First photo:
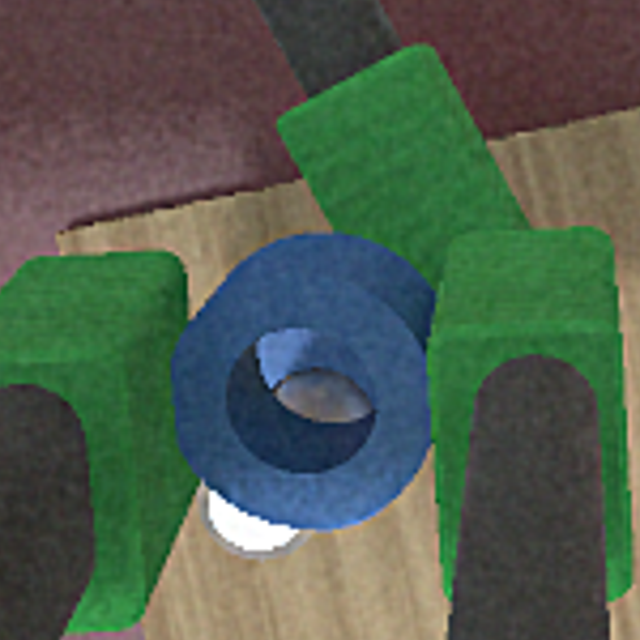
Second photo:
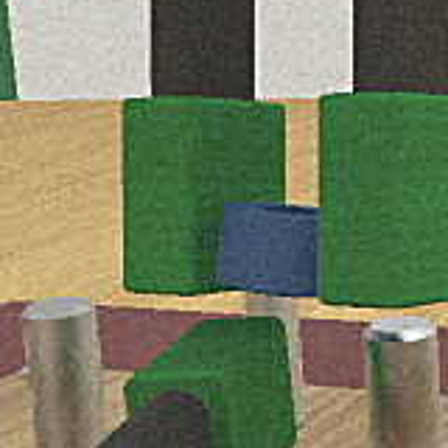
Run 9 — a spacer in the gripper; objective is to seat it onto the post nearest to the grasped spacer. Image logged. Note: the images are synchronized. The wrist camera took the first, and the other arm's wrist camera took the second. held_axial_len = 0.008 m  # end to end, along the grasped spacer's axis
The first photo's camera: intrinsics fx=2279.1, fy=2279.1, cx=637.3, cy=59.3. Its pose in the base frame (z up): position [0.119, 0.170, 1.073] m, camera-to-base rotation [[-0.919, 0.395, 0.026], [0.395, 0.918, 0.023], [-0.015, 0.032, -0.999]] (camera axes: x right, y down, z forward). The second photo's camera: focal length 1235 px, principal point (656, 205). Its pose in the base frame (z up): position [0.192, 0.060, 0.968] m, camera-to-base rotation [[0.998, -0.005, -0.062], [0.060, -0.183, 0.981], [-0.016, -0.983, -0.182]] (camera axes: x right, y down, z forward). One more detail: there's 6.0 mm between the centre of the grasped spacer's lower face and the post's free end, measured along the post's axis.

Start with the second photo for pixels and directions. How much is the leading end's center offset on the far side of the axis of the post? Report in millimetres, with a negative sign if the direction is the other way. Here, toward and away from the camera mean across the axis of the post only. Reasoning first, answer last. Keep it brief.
The second photo: leading end at (292, 286), post at (399, 323)
The first photo: leading end at (330, 354), post at (258, 499)
Let g be the gap along the axis, d the offset away from the second photo's camera, and s the offset to the right in the second photo
s ≈ -10.8 mm
In the second photo it looks 4.6 mm out along the axis: 0.96 g + 0.27 d + 0.01 s = 4.6
In the first photo it looks -2.1 mm across the axis (right is positive): 0.99 d - 0.17 s = -2.1
Solving: g = 6.0 mm, d = -4.0 mm
So: -4.0
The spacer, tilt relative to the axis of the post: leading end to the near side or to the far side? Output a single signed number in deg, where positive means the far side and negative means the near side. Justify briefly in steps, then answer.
Leading end at (292, 286)
10 mm back along its center line: (302, 191)
If it were straight, that would be at (286, 192)
The difference has a component of 1.5 px to the far side
At about 1.58 px/mm, that's 1.5 / 1.58 = 0.9 mm
Its tail end leans asin(0.9 / 10) = 5° that way, so its leading end points to the near side
So: -5
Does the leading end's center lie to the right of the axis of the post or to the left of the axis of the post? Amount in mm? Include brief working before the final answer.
Leading end at (292, 286), post at (399, 323)
Gap along the axis ≈ 6.0 mm
Pushed straight on, it lands at (296, 342)
Its miss has a component of 103.7 px left
Scale that way ≈ 9.57 px/mm
Offset = 103.7 / 9.57 = 10.8 mm
So: 10.8 mm left
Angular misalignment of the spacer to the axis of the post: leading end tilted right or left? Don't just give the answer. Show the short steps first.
Leading end at (292, 286)
10 mm back along its center line: (302, 191)
If it were straight, that would be at (286, 192)
The difference has a component of 16.4 px right
At about 10.06 px/mm, that's 16.4 / 10.06 = 1.6 mm
Its tail end leans asin(1.6 / 10) = 9° that way, so its leading end points left
So: Left
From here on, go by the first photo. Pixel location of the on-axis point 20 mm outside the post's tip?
(191, 583)
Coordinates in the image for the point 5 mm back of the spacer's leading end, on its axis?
(312, 383)
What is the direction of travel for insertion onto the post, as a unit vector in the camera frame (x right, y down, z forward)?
[0.01, -0.03, 1.00]
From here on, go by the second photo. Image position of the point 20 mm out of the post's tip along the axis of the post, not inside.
(389, 144)
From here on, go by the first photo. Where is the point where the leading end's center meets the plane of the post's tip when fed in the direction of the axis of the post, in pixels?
(344, 339)
